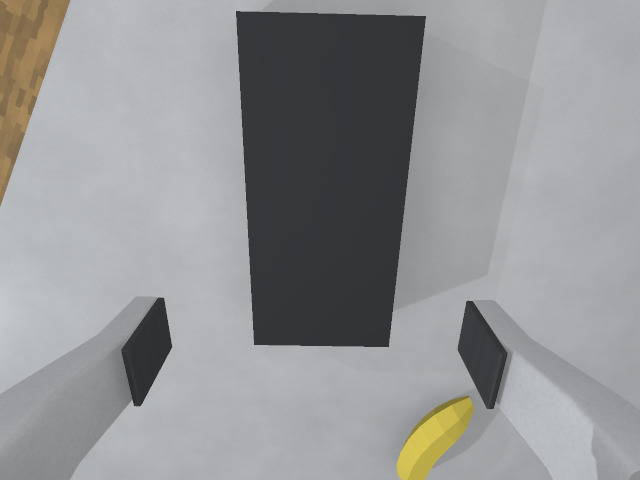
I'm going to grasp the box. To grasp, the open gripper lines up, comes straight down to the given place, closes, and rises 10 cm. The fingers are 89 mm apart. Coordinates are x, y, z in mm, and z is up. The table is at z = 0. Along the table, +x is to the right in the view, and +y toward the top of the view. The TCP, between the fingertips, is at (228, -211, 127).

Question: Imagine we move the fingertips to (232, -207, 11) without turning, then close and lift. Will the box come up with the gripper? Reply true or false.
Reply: true
